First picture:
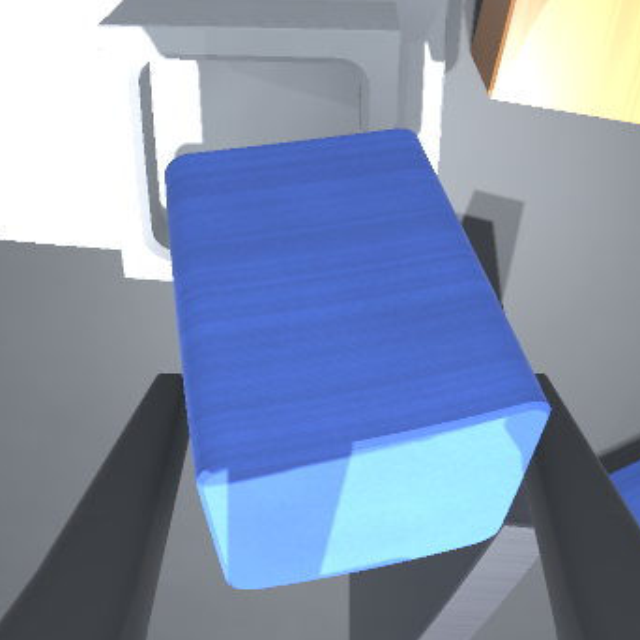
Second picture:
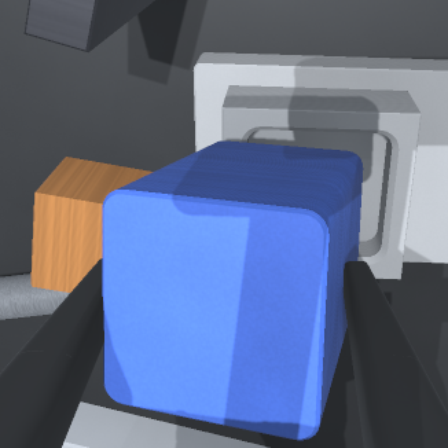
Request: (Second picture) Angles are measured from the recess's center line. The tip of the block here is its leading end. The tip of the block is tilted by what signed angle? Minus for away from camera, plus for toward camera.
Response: -14°
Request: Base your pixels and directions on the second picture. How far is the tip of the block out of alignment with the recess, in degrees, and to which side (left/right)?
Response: 13 degrees, right
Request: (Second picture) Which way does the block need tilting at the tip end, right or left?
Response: Left
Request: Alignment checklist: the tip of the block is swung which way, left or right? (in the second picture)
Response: right
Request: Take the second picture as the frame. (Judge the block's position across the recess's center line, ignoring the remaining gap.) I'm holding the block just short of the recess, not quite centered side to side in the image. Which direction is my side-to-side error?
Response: Leftward.
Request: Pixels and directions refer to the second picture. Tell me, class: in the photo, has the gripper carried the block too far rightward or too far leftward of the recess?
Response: It has carried it too far leftward.
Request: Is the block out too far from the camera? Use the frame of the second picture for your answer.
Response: No
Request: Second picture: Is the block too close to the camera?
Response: Yes.
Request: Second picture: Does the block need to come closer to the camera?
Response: No.
